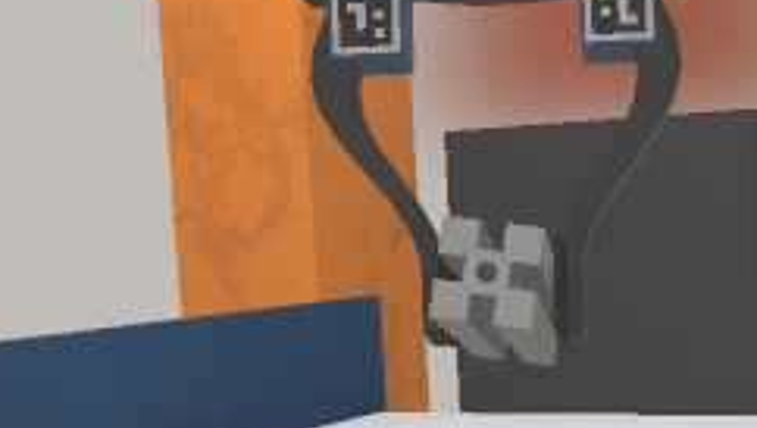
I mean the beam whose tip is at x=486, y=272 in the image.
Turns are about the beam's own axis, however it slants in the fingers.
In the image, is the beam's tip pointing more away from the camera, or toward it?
toward
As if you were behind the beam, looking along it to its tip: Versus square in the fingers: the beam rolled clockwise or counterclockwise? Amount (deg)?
counterclockwise, 10 degrees
